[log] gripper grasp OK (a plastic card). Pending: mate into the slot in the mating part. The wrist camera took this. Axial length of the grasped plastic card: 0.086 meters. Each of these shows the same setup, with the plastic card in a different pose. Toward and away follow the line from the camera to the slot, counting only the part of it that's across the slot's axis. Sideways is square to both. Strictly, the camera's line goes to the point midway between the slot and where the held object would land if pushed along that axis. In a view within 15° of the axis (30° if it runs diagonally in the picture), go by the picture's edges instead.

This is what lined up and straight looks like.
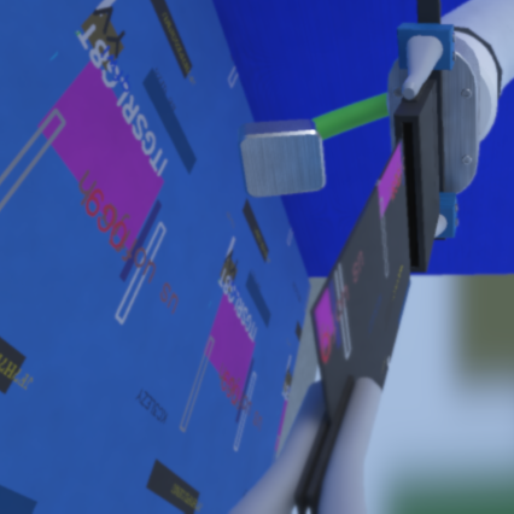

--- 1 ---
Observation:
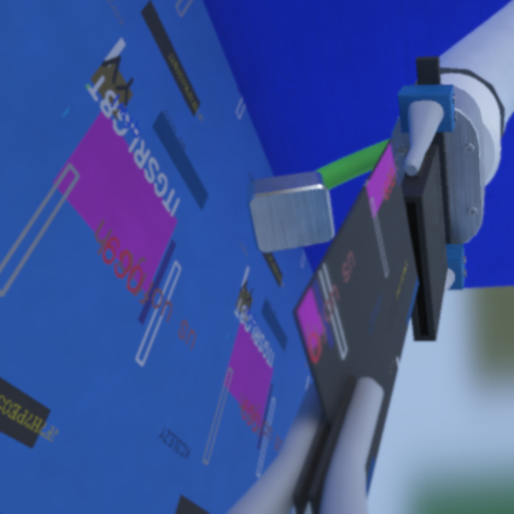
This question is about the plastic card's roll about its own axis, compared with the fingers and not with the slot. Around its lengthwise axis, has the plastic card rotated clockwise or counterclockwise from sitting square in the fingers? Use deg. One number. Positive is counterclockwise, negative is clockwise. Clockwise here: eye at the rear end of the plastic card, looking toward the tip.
6

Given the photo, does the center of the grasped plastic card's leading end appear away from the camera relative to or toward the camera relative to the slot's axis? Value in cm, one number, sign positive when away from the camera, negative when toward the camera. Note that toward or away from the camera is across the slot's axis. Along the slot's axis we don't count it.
-2.3

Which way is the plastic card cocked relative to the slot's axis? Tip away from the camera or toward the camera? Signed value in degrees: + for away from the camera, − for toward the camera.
0

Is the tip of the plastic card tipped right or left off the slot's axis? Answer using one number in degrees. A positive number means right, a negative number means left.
0

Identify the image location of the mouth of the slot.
(417, 273)

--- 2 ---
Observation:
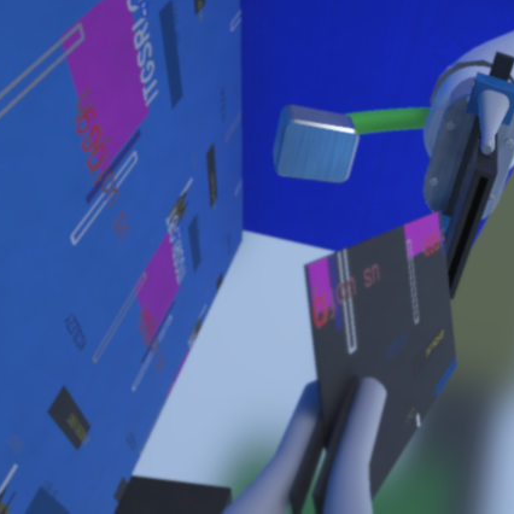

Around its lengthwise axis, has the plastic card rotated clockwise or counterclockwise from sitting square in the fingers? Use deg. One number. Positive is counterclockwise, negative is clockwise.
6

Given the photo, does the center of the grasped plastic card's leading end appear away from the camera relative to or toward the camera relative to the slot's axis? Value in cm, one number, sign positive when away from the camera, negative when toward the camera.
-0.1

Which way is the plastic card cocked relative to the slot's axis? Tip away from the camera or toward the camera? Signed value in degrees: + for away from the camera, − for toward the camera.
19

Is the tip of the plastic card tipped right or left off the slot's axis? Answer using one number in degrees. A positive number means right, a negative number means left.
13

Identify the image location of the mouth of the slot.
(463, 238)

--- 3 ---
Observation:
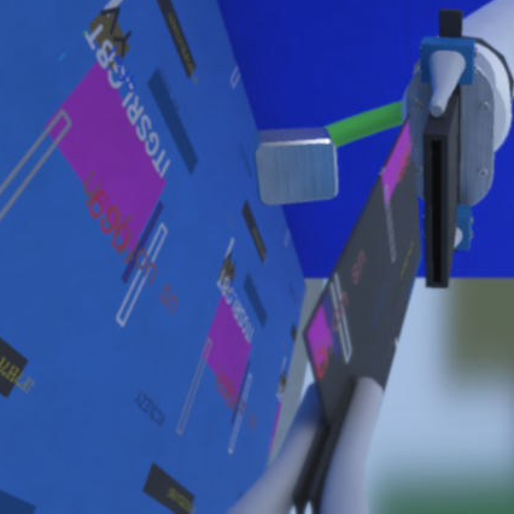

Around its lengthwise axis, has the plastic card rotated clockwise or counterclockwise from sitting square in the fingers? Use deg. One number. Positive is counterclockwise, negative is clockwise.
0

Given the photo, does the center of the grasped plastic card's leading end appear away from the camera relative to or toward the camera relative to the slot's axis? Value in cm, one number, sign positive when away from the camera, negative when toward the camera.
-1.3

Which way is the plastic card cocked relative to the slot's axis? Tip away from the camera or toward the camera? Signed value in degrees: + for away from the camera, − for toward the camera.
-8

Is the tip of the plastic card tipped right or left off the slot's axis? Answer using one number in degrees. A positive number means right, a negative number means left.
1

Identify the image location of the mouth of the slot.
(436, 216)

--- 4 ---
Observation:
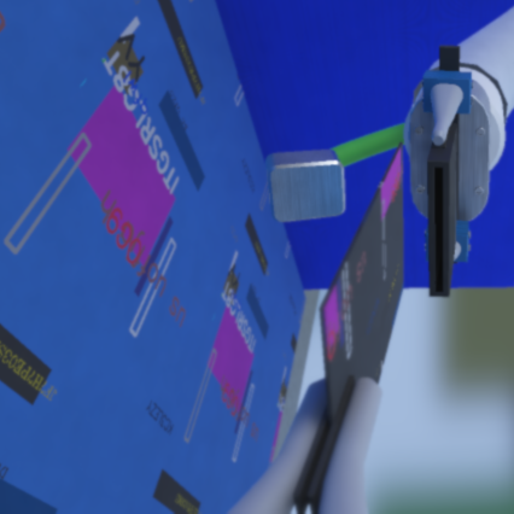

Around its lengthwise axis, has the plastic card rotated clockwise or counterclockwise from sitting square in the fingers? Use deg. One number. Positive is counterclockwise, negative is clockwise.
-3

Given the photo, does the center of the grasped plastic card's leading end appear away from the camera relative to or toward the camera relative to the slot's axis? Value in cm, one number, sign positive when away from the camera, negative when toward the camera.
-1.8

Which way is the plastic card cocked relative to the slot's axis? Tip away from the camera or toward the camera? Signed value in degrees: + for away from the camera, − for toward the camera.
0

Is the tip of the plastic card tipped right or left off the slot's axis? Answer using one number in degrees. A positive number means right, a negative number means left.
0

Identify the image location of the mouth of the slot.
(438, 233)

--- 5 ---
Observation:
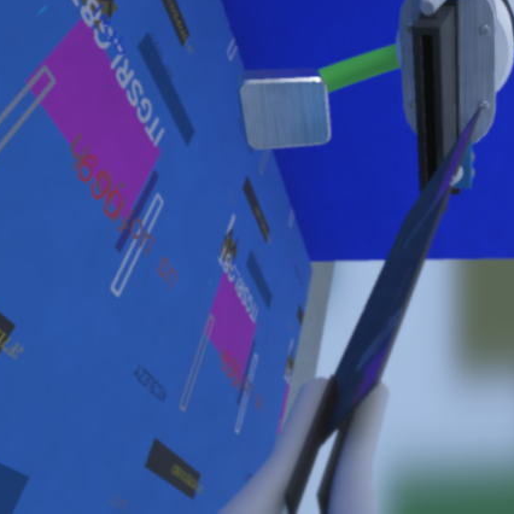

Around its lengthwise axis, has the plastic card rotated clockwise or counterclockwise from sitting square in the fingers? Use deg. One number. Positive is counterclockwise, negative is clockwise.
-29

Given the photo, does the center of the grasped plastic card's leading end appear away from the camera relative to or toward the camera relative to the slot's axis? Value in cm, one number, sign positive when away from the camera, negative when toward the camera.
0.9

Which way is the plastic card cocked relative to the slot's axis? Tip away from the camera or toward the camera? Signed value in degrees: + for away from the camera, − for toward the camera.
-16

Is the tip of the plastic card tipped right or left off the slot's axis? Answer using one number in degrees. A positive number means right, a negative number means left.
5

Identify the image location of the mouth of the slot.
(430, 126)

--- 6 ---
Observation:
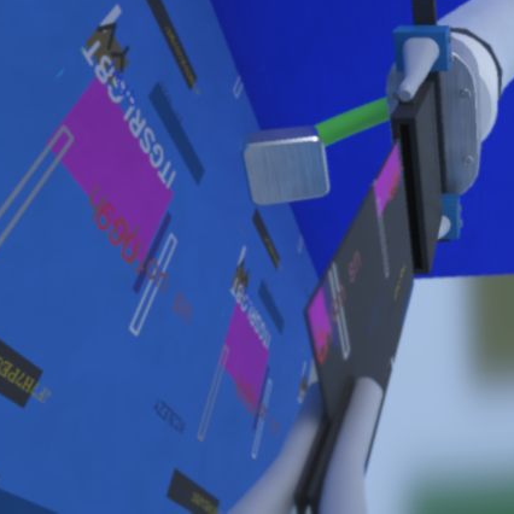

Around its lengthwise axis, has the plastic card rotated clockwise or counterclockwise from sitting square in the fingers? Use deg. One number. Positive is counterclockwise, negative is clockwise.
2

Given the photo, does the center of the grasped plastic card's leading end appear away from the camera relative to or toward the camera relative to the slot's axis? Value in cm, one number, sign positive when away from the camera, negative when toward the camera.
0.0

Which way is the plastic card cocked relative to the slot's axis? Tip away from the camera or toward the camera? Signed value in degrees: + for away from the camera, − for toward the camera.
0

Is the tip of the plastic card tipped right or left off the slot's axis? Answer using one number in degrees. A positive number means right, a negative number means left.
0

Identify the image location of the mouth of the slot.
(411, 201)

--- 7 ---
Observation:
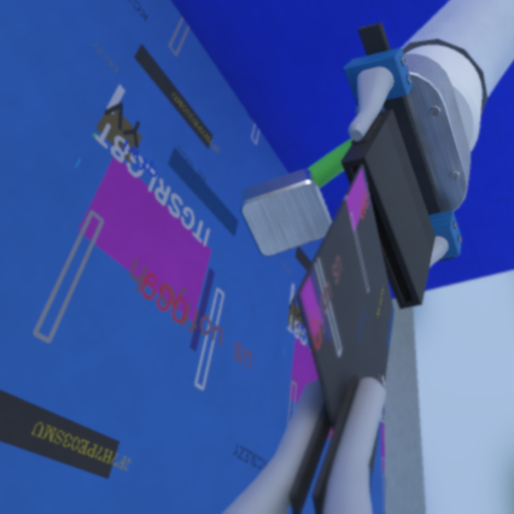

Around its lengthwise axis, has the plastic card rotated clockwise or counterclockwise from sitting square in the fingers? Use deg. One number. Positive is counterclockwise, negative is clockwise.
8

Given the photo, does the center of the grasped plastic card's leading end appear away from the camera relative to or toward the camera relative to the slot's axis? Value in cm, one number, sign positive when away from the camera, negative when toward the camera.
-0.2

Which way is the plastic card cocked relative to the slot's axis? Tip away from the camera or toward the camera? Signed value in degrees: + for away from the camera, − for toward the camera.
10

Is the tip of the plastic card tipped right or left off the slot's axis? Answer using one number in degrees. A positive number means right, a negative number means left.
-3

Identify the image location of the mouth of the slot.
(383, 238)
